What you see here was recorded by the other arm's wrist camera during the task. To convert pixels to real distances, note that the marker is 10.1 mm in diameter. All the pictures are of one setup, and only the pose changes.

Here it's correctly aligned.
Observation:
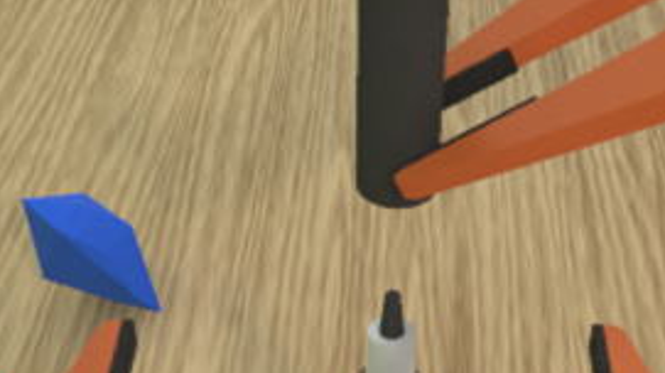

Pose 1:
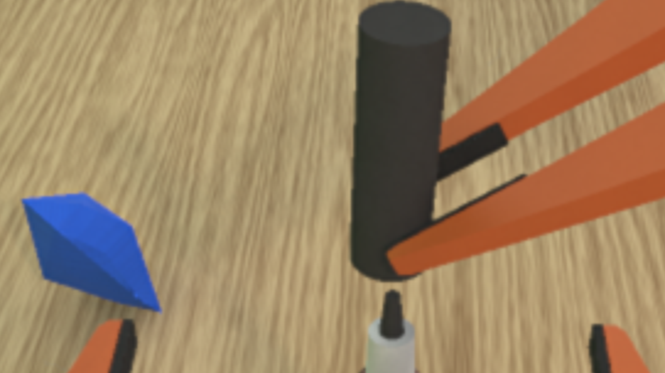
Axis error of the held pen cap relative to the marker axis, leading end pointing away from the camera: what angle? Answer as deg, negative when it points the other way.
0

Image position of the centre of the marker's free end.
(392, 295)

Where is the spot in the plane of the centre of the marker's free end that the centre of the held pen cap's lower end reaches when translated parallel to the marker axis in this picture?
(387, 313)

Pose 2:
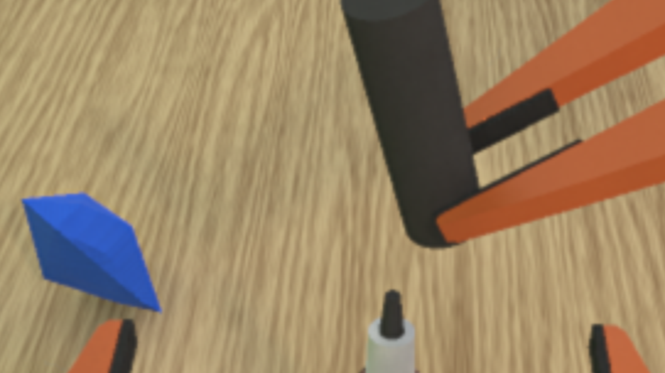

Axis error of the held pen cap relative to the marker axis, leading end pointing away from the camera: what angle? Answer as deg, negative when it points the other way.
6

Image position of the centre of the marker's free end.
(392, 295)

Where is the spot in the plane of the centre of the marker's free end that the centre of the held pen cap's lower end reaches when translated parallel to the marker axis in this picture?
(438, 315)

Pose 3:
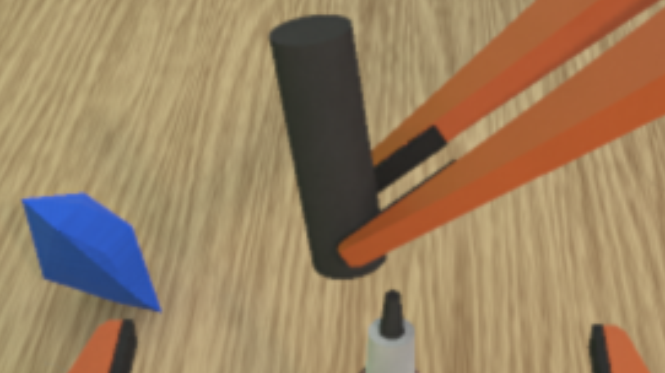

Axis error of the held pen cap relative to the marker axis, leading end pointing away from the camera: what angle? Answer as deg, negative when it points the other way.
-8

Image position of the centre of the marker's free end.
(392, 295)

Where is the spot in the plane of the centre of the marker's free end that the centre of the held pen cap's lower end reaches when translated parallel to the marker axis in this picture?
(349, 274)

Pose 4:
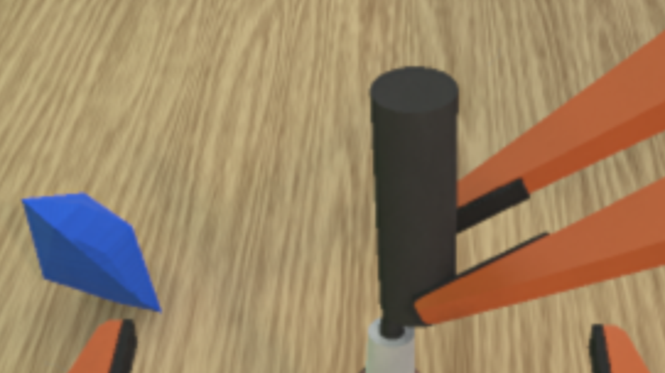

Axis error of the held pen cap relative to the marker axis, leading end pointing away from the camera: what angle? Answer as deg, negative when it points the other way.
0

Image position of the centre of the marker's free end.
(392, 295)

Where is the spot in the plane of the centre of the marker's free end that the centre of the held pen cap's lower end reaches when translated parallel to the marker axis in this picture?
(417, 305)

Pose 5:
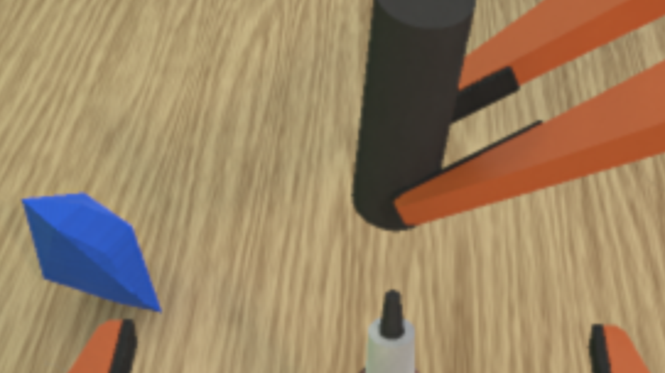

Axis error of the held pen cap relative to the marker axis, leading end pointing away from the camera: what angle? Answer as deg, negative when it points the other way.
15

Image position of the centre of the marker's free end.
(392, 295)

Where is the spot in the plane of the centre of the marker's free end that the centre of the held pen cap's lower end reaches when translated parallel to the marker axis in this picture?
(389, 310)
